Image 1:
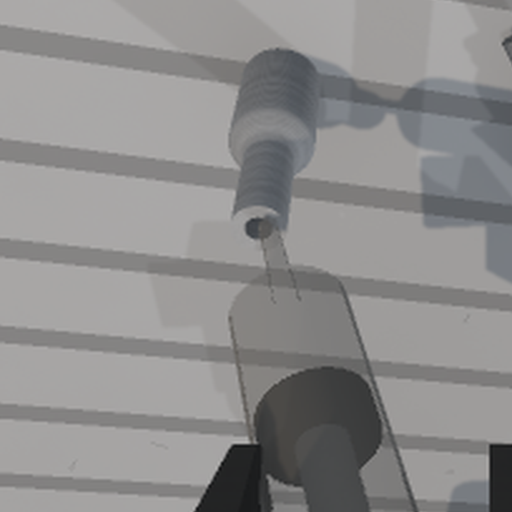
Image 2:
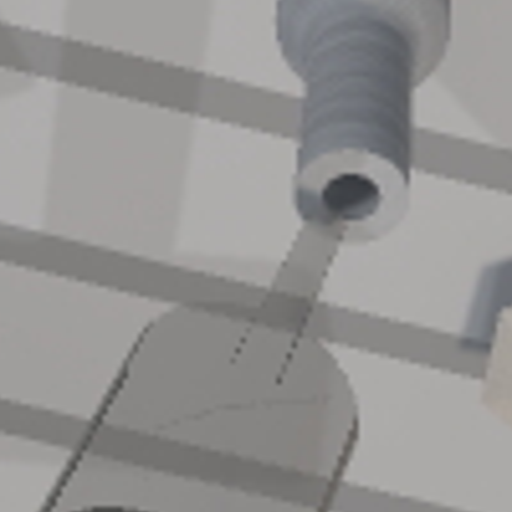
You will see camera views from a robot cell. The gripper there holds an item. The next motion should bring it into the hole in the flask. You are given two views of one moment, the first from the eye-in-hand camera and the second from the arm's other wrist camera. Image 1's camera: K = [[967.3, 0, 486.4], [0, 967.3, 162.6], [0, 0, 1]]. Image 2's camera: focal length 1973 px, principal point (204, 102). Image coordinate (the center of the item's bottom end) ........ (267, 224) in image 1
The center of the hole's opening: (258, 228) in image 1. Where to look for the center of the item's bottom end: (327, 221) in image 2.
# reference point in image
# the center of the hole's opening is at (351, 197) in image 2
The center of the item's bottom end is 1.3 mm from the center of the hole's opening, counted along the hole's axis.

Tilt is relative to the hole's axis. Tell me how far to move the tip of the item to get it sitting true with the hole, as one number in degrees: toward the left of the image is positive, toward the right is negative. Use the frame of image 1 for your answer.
-13°
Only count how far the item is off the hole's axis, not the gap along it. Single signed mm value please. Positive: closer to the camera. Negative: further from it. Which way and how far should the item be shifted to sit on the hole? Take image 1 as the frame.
-2.2
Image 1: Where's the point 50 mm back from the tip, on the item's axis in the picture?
(319, 433)
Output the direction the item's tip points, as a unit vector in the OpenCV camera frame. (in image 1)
[-0.32, -0.52, 0.79]
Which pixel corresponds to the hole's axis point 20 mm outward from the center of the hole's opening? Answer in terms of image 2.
(341, 346)
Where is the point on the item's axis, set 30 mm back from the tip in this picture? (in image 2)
(219, 447)
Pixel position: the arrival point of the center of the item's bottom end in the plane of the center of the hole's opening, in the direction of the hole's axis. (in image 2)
(328, 212)
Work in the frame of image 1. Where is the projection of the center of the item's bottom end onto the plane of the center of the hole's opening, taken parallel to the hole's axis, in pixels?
(268, 220)
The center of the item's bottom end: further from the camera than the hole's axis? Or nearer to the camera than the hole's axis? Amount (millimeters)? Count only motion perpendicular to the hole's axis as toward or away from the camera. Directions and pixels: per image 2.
further, 1.8 mm
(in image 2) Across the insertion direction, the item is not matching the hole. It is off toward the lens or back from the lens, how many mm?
Back from the lens, 1.8 mm.
